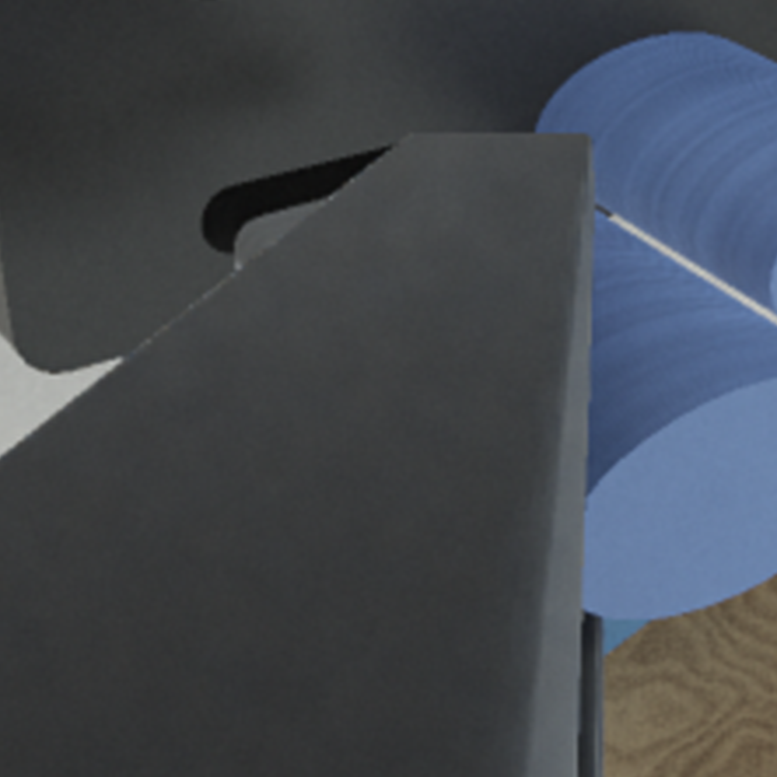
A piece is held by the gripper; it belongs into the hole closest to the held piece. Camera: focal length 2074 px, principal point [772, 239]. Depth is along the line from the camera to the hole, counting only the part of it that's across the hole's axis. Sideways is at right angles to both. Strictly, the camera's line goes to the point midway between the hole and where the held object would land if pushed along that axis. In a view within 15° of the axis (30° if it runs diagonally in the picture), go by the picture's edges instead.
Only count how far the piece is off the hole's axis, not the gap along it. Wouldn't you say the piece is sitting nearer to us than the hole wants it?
Yes
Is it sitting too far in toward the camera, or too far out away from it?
Too far in toward the camera
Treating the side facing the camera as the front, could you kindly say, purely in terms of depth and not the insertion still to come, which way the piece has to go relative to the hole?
Toward the back
